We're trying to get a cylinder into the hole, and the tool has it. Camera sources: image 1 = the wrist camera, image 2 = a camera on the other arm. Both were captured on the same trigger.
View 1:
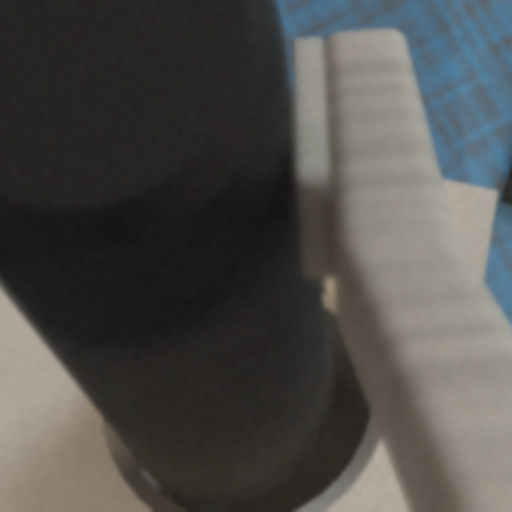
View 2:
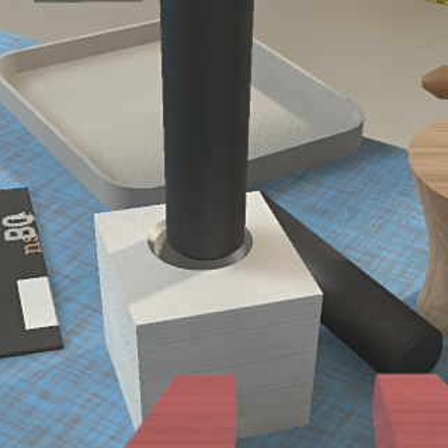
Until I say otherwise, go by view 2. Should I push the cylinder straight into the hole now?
Yes. It's lined up and straight, so guide it straight in.
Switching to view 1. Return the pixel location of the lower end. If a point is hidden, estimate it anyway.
(228, 393)
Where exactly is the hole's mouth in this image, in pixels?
(246, 386)
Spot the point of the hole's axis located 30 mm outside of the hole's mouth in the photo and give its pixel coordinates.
(224, 326)
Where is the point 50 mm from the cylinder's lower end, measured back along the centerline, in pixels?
(182, 285)
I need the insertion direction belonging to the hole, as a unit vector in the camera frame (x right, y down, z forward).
[-0.06, 0.46, 0.88]
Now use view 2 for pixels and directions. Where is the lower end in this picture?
(205, 242)
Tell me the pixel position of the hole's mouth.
(200, 240)
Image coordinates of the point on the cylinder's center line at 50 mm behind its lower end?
(206, 89)
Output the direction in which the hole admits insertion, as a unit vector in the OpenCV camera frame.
[-0.03, 0.71, 0.70]
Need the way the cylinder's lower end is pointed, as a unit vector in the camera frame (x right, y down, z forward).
[-0.03, 0.71, 0.70]
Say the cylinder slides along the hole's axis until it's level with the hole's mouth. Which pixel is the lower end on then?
(205, 242)
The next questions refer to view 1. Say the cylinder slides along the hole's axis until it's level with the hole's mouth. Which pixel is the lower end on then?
(228, 394)
